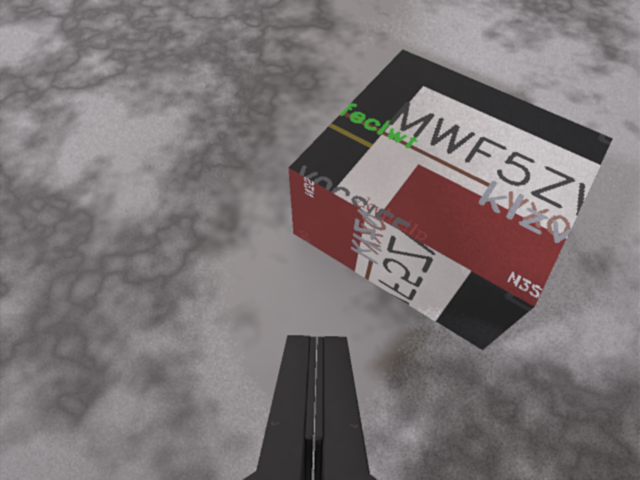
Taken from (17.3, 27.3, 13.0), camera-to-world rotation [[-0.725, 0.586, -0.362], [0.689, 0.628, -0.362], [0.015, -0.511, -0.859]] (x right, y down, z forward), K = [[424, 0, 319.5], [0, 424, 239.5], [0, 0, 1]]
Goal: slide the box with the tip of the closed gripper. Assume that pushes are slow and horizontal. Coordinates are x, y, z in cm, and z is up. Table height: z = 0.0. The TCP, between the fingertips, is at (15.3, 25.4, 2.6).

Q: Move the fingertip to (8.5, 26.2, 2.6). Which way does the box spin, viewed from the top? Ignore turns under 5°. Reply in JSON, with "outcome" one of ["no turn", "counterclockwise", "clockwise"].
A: {"outcome": "counterclockwise"}

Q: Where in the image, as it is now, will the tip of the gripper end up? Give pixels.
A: (504, 221)

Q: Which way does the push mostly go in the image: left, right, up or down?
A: right

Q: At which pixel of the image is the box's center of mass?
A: (440, 190)
